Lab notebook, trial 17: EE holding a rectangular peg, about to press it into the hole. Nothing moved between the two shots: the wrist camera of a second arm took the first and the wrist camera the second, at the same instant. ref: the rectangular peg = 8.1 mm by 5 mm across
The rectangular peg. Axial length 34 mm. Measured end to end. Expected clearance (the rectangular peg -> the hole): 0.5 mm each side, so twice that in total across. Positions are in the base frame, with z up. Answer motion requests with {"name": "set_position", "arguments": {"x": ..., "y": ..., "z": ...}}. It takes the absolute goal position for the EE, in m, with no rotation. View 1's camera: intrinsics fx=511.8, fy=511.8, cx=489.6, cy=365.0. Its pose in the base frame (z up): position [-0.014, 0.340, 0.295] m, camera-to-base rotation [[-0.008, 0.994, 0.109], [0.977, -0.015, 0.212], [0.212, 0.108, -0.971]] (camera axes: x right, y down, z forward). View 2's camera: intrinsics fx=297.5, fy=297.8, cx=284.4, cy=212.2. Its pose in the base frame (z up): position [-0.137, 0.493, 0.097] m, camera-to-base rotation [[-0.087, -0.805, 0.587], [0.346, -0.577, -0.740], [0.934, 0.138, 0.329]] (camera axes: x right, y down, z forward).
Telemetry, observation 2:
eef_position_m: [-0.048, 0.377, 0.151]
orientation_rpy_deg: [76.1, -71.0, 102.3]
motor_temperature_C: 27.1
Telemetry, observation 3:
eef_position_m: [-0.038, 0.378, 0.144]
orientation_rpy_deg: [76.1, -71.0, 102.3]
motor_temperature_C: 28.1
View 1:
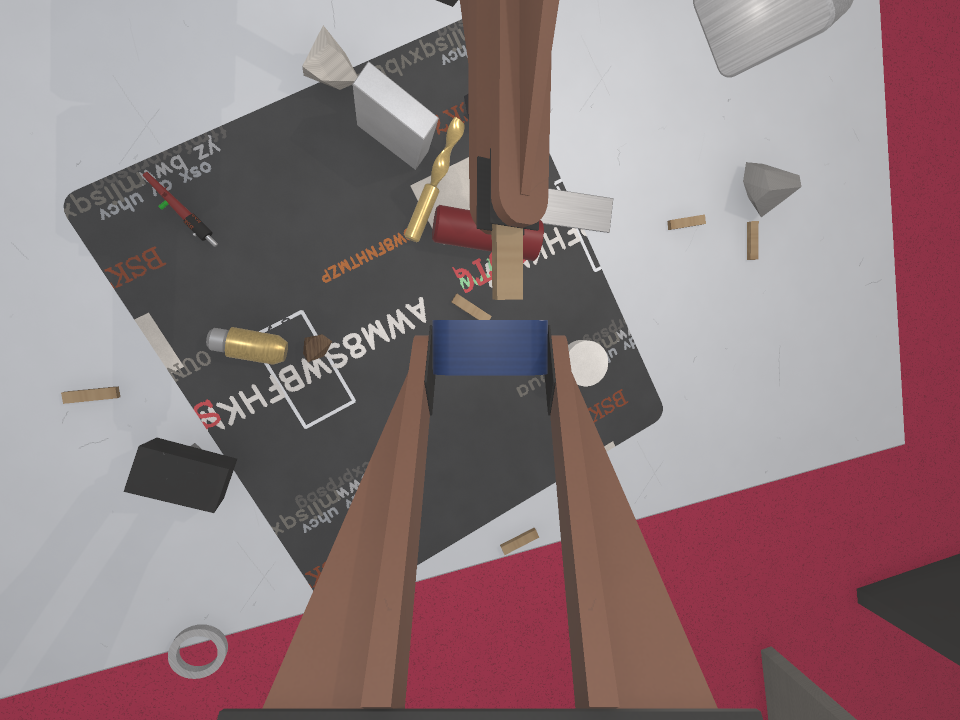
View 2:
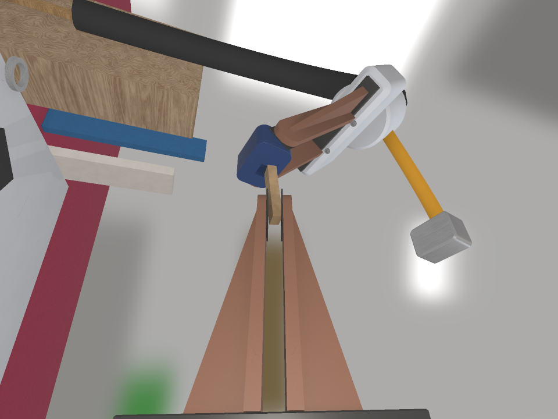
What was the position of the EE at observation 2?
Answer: [-0.048, 0.377, 0.151]
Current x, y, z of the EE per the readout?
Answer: [-0.038, 0.378, 0.144]
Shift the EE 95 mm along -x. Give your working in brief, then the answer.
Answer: Now at [-0.038, 0.378, 0.144]
Move by [-0.095, 0.000, 0.000]
x: -0.038 - 0.095 = -0.133
y: 0.378 + 0.000 = 0.378
z: 0.144 + 0.000 = 0.144
Answer: {"name": "set_position", "arguments": {"x": -0.133, "y": 0.378, "z": 0.144}}
